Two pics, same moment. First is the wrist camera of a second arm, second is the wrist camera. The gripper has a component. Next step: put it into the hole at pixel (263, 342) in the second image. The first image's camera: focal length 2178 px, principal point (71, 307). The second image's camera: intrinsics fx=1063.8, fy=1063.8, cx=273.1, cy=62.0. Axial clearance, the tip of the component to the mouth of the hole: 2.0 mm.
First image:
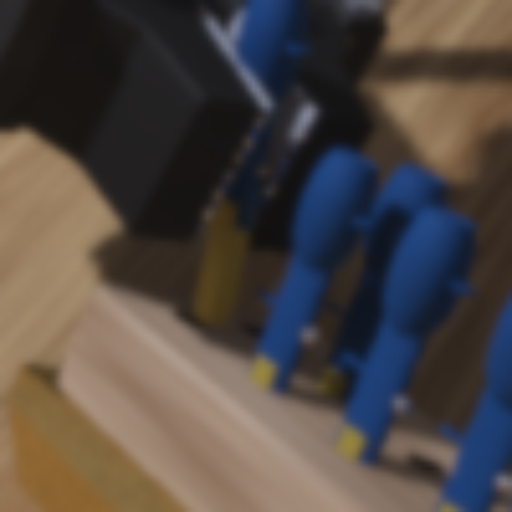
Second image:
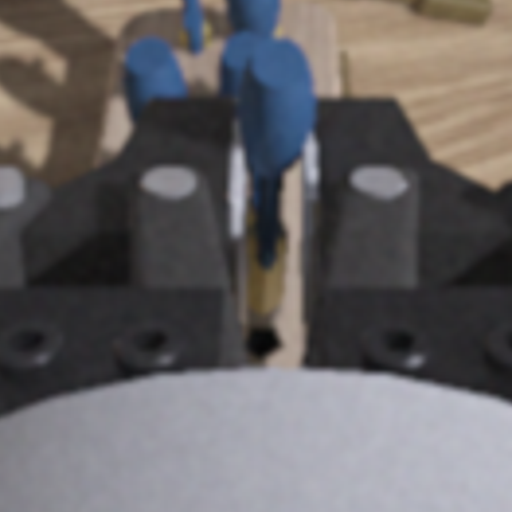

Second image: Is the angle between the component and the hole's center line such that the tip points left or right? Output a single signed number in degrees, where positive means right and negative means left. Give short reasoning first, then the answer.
Tip at (262, 302)
30 mm back along its center line: (273, 153)
If it were straight, that would be at (240, 132)
The difference has a component of 29.0 px right
At about 9.48 px/mm, that's 29.0 / 9.48 = 3.1 mm
Its back end leans asin(3.1 / 30) = 6° that way, so its tip points left
Answer: -6
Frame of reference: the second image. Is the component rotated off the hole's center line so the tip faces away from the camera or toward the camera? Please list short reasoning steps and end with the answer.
Tip at (262, 302)
30 mm back along its center line: (273, 153)
If it were straight, that would be at (240, 132)
The difference has a component of 22.2 px toward the camera
At about 6.74 px/mm, that's 22.2 / 6.74 = 3.3 mm
Its back end leans asin(3.3 / 30) = 6° that way, so its tip points away from the camera
Answer: away
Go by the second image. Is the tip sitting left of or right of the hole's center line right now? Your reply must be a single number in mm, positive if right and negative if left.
0.6
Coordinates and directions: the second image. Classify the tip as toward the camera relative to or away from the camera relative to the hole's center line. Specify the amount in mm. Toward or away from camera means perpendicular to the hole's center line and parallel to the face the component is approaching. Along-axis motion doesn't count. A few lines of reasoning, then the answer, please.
The second image: tip at (262, 302), hole at (263, 342)
The first image: tip at (210, 320), hole at (189, 320)
Let g be the gap along the axis, d the offset away from the second image's camera, and s the offset to the right in the second image
s ≈ 0.6 mm
In the second image it looks 4.7 mm out along the axis: 0.57 g + 0.82 d = 4.7
In the first image it looks 1.0 mm out along the axis: 0.97 g - 0.18 d - 0.18 s = 1.0
Solving: g = 2.0 mm, d = 4.4 mm
Answer: away, 4.4 mm
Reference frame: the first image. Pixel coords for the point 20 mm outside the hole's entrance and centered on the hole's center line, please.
(241, 181)
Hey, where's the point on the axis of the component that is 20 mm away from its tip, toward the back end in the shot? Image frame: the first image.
(242, 173)
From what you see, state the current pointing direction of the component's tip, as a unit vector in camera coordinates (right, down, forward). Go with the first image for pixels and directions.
[-0.19, 0.95, 0.25]
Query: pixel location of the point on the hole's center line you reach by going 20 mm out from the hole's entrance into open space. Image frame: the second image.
(248, 237)
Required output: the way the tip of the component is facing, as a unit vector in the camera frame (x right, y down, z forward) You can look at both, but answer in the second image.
[-0.04, 0.69, 0.73]
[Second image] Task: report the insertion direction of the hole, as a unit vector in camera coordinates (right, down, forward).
[0.07, 0.75, 0.66]
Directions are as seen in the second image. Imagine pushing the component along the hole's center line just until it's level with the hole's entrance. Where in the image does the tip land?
(263, 312)
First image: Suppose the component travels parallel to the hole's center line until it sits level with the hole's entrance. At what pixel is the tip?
(205, 334)
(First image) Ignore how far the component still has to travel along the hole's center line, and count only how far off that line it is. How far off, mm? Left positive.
-2.7 mm
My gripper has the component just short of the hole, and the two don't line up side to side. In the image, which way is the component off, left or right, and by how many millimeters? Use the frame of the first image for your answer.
Right, 2.7 mm
